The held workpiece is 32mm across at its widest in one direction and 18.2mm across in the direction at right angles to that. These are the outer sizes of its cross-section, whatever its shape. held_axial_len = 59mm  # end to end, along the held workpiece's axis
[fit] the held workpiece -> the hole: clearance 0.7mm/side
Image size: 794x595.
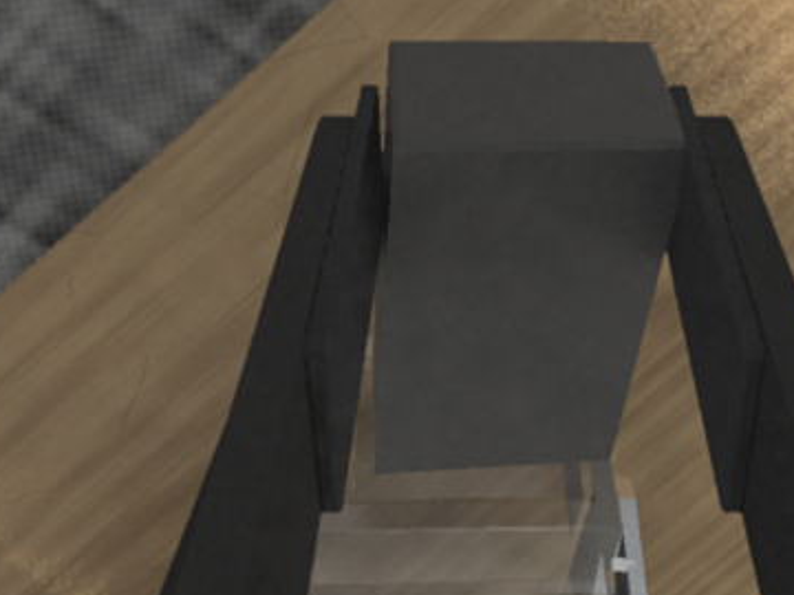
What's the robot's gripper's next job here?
Swing the held workpiece's rear end 3° nearer to the camera, pivoting on its tip. Twist it 3° clockwise, as seen from its rear end. Move the held workpiece 2.2 mm to the left and 3.0 mm further from the camera. Then push it straight in.

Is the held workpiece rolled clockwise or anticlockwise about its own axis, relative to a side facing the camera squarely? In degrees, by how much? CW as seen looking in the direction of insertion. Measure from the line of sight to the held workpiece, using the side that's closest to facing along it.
anticlockwise, 14°

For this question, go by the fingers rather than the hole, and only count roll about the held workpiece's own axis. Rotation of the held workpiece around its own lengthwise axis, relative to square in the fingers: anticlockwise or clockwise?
anticlockwise

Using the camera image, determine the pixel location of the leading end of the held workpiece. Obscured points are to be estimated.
(486, 406)

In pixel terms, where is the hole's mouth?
(467, 425)

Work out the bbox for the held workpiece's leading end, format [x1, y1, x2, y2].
[377, 349, 603, 472]

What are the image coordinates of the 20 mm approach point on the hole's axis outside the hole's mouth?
(480, 348)

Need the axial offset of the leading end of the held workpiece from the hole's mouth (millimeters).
11.2 mm

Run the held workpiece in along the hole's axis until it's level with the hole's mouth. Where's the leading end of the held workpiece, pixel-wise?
(479, 448)

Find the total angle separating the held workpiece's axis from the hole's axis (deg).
3°
